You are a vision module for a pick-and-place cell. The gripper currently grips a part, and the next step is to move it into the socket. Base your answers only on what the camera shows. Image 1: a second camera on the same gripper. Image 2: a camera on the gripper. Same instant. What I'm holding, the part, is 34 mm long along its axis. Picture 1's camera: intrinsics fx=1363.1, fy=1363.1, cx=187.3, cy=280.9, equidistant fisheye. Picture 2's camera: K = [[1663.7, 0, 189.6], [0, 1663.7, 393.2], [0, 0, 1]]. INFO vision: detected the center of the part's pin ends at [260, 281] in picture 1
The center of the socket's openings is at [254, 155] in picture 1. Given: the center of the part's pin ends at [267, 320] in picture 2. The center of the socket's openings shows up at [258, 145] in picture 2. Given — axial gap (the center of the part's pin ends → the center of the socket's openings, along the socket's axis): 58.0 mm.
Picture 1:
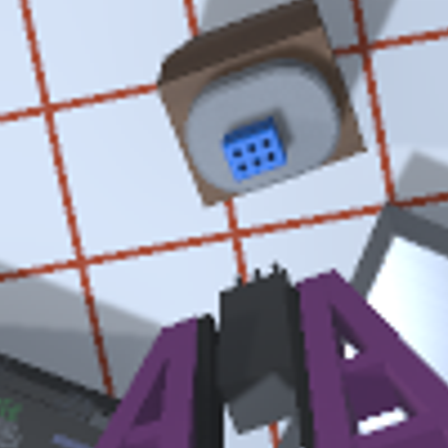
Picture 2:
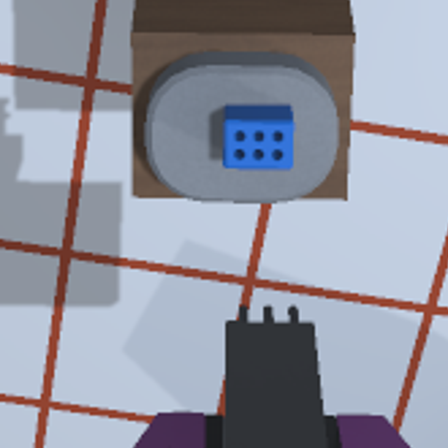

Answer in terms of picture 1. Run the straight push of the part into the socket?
Yes. It's lined up and straight, so push it straight in.
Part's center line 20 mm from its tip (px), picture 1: [263, 344]
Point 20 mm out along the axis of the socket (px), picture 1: [256, 191]
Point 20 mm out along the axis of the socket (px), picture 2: [261, 196]
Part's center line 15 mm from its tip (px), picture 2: [270, 385]
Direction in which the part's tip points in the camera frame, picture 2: [0.02, -0.45, 0.90]
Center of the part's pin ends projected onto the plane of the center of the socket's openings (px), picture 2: [258, 144]
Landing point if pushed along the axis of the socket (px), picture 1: [255, 156]
